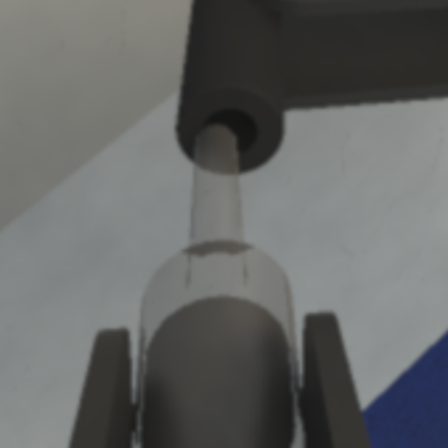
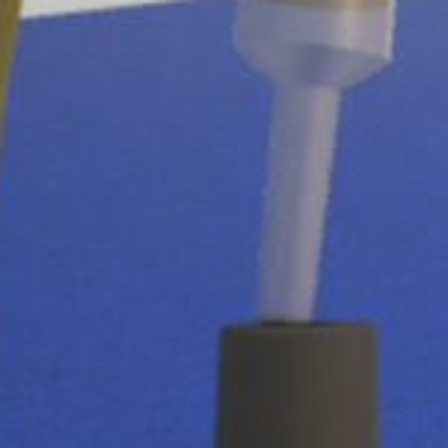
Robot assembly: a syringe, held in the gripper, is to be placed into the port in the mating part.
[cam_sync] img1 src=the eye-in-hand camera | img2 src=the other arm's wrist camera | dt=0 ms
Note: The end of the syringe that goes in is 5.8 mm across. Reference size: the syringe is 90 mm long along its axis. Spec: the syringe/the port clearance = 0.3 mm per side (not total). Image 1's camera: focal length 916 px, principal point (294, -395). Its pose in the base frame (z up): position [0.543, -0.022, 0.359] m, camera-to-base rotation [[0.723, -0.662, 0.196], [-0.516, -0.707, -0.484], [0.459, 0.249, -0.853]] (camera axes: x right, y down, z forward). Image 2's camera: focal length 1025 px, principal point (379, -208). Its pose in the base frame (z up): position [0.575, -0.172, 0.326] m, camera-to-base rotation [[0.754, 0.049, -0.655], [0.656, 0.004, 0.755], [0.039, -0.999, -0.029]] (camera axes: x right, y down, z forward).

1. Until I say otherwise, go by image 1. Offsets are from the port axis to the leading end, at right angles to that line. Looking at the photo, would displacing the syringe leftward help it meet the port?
No
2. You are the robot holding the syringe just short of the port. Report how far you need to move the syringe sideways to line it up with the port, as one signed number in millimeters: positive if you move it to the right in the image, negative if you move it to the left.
+1.6 mm
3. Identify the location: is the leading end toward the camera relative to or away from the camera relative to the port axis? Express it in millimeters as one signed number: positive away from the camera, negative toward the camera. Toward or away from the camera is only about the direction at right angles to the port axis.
1.2
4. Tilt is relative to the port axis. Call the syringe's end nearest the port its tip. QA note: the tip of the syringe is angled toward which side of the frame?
Left
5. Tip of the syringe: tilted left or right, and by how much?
Left by 4°
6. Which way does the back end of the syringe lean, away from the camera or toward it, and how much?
Toward the camera, 5 degrees.
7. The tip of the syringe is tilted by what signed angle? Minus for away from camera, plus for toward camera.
-5°
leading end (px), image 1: (215, 143)
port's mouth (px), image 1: (230, 132)
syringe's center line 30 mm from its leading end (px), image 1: (218, 401)
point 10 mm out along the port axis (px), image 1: (225, 206)
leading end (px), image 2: (282, 317)
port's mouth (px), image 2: (298, 324)
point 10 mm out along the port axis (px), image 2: (301, 191)
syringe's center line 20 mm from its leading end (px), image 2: (309, 68)
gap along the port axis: 0.4 mm
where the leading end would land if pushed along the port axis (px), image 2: (282, 323)
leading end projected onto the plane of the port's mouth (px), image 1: (215, 140)
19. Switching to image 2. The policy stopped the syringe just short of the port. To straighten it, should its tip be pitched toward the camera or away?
Its tip should be pitched toward the camera.
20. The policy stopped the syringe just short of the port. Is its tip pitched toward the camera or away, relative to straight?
Its tip is pitched away from the camera.
